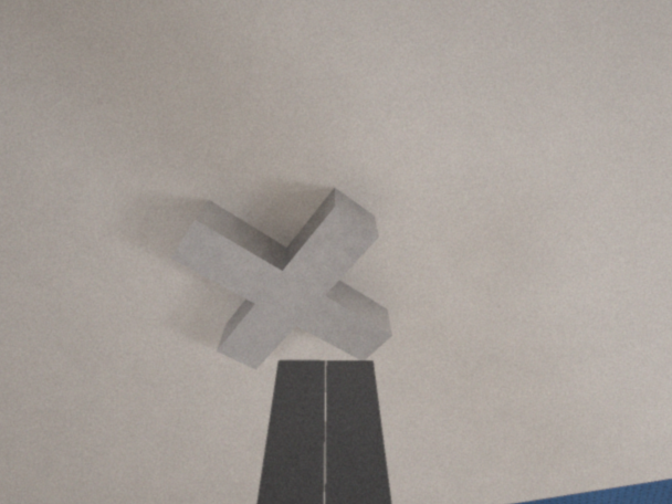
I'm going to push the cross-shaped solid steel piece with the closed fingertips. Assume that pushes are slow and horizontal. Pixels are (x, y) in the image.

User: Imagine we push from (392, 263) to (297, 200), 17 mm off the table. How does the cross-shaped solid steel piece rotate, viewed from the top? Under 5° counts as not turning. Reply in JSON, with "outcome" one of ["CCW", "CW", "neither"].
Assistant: {"outcome": "CCW"}
